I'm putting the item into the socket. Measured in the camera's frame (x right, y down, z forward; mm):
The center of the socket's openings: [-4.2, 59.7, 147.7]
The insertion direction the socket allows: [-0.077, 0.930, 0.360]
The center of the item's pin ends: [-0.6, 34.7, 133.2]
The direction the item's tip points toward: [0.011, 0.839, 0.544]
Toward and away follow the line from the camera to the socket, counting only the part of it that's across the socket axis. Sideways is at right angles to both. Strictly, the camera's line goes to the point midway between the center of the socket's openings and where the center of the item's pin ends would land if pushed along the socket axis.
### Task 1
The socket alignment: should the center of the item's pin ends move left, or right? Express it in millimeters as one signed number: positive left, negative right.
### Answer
1.5

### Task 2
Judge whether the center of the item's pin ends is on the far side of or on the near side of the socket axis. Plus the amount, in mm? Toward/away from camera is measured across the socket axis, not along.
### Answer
4.4 mm to the near side

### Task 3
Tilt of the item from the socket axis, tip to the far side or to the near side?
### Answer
far side

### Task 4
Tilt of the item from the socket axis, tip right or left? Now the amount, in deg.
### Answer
4° right
